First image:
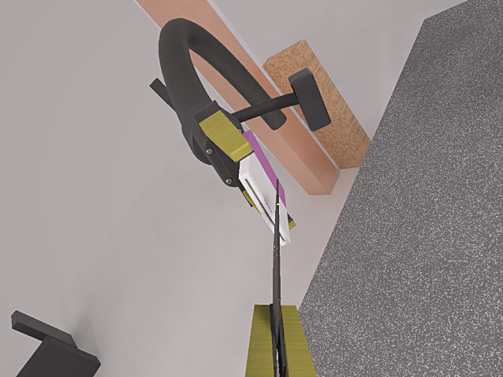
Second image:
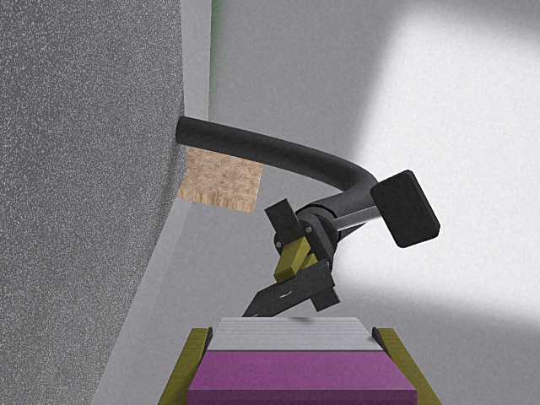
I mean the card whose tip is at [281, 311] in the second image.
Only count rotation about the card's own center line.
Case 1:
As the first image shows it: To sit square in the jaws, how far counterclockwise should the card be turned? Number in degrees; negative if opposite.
0
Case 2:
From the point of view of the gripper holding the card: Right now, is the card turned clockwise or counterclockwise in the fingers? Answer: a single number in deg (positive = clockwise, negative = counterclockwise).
0
